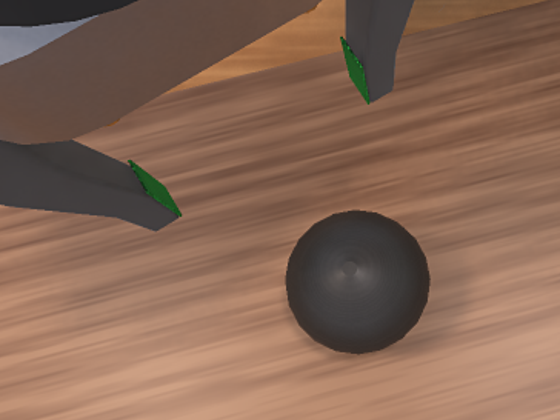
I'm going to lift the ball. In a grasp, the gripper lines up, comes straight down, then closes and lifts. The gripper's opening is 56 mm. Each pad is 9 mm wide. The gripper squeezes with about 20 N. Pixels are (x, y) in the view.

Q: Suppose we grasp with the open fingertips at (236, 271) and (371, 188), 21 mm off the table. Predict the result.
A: A finger catches its edge, and pushes it aside.
